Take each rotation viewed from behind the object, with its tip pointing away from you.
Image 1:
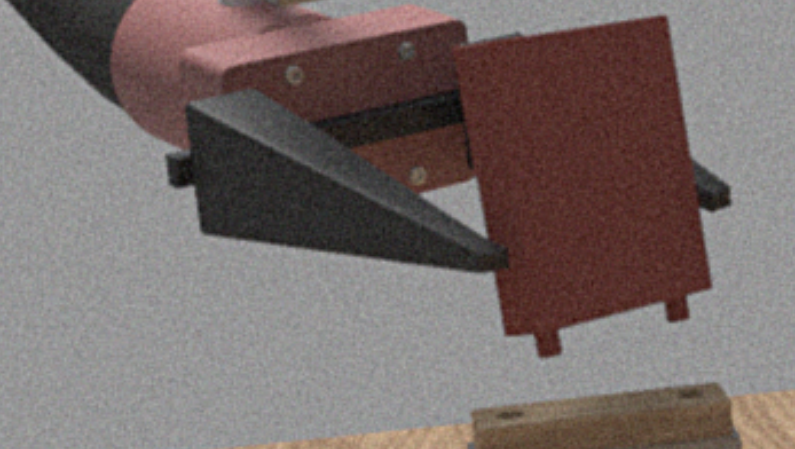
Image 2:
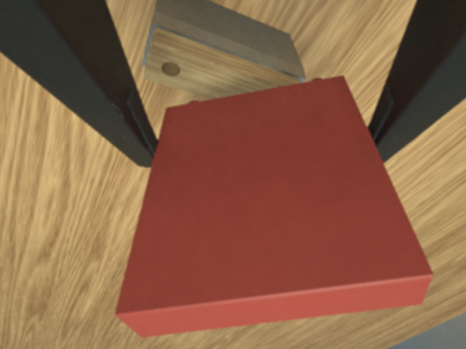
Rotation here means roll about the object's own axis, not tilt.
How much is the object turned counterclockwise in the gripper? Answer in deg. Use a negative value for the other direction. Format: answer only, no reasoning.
10.3
